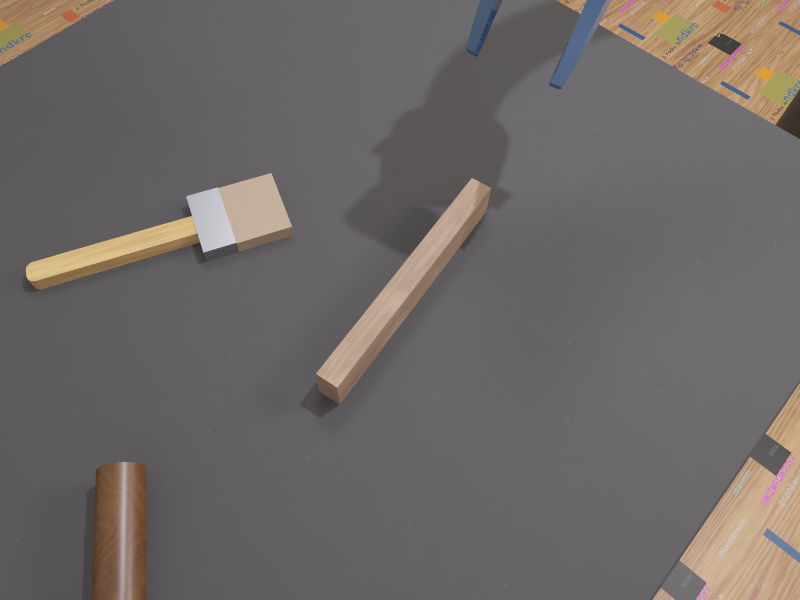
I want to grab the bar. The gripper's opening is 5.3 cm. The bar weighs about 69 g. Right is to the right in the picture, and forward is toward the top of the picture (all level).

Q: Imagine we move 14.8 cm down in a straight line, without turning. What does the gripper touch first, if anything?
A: The table
